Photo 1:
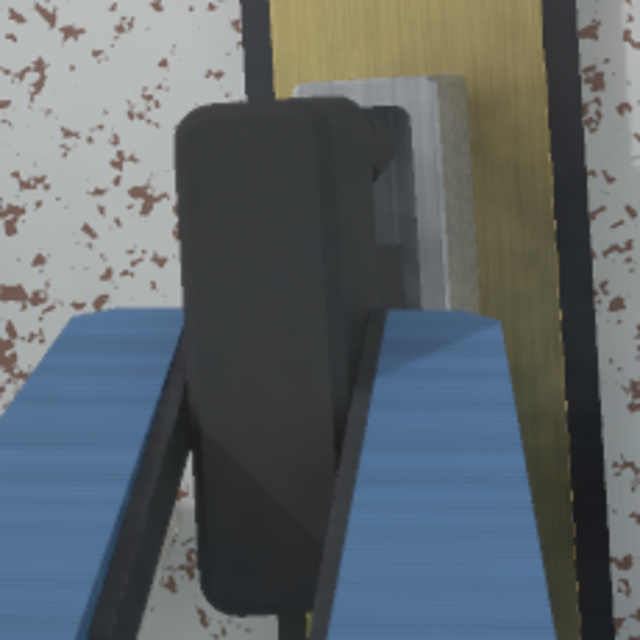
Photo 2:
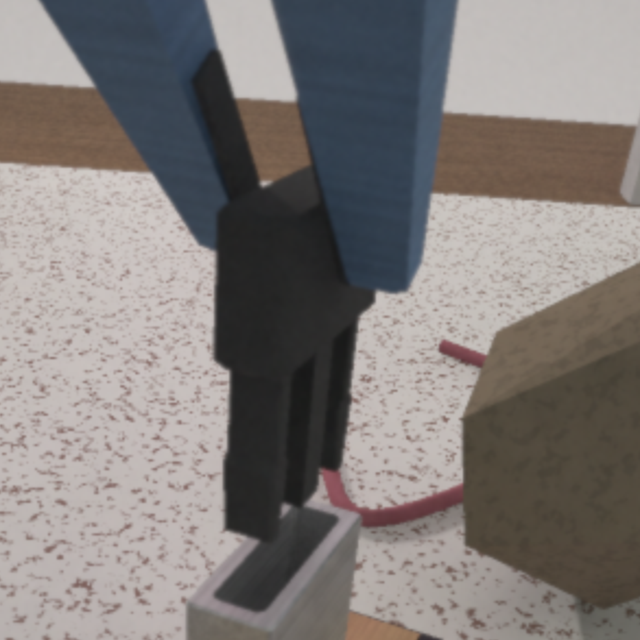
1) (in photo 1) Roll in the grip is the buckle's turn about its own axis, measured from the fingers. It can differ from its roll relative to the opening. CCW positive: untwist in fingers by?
-4°
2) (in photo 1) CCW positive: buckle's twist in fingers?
+4°
